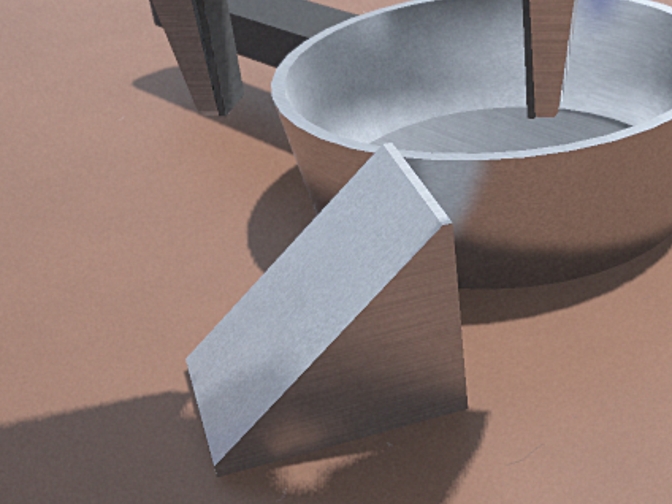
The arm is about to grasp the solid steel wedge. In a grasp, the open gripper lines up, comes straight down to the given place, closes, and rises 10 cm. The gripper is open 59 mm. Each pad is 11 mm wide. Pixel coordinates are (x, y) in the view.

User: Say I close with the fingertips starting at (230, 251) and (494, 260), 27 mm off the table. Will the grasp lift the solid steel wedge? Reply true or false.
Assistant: false
